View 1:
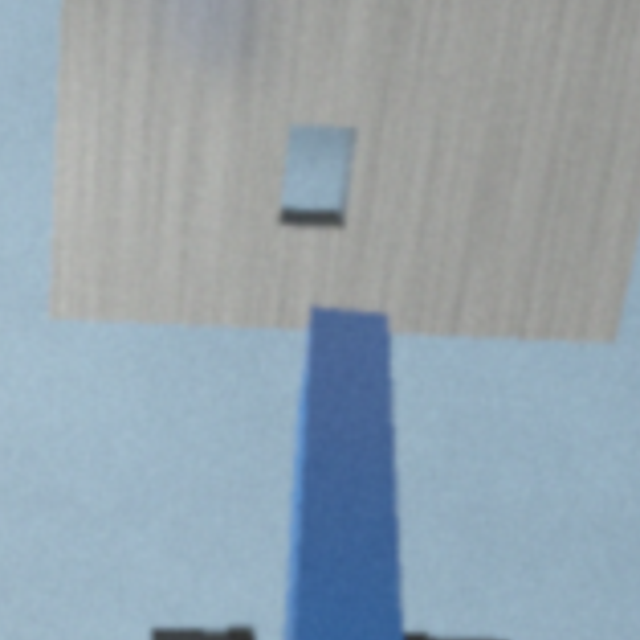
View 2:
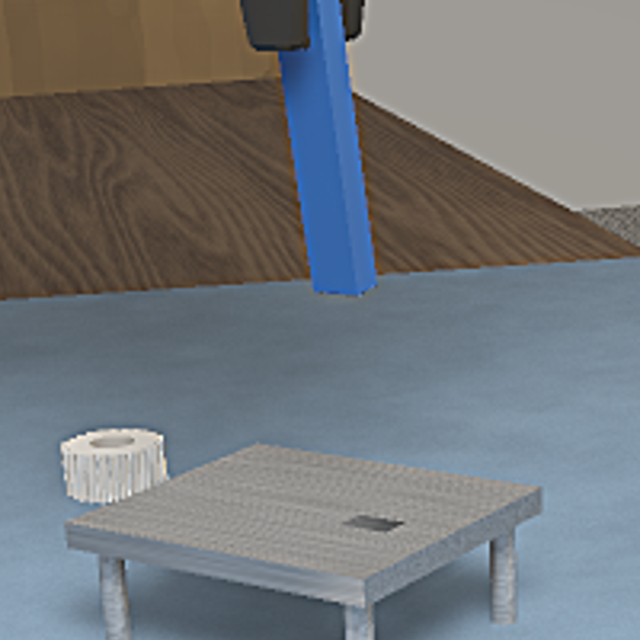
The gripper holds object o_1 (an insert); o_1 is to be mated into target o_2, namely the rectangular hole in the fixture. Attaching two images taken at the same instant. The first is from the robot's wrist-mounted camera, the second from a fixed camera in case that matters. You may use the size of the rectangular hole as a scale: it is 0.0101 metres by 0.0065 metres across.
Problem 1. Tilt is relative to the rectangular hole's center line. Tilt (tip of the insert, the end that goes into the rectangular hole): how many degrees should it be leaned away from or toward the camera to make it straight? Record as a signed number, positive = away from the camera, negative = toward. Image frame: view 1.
-3°

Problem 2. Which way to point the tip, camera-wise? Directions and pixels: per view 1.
Toward the camera.

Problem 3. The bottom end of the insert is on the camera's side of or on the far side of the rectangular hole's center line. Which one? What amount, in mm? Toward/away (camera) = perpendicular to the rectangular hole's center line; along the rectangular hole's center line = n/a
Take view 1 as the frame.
camera's side, 2 mm

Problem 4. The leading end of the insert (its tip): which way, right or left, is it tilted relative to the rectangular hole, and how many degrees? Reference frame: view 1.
Right, 7°

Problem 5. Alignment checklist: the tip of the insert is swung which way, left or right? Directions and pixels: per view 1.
right

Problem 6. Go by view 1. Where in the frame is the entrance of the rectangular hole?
(317, 177)

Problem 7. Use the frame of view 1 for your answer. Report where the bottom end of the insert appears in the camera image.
(342, 365)

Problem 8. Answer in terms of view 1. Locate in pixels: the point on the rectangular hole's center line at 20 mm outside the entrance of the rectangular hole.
(345, 258)

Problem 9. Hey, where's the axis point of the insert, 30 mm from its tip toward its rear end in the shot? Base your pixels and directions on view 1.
(339, 582)

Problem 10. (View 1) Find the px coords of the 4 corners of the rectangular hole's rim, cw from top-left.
(290, 124), (358, 127), (344, 228), (278, 225)

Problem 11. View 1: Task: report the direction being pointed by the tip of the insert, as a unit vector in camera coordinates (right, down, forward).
[0.12, -0.51, 0.85]

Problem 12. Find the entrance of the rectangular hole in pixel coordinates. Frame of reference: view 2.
(372, 523)

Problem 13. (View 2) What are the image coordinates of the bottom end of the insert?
(345, 289)

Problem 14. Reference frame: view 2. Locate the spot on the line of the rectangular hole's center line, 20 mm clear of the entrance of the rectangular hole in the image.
(366, 414)

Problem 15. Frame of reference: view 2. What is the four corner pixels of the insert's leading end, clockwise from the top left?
(313, 292), (333, 281), (377, 285), (358, 297)

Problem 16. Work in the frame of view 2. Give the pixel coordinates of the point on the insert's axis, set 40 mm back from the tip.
(311, 47)

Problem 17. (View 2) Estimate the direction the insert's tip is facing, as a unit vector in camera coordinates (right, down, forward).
[0.12, 0.85, 0.51]

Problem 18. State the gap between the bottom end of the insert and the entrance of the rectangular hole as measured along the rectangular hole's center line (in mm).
42 mm

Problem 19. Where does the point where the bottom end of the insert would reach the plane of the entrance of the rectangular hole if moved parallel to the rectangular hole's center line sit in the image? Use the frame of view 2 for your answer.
(358, 528)

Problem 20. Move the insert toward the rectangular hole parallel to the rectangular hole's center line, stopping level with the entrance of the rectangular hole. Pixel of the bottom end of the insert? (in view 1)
(284, 168)

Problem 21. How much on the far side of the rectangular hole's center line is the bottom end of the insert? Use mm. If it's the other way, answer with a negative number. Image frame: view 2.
-2

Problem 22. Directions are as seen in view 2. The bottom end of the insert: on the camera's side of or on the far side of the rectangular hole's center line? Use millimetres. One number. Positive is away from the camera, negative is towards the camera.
-2
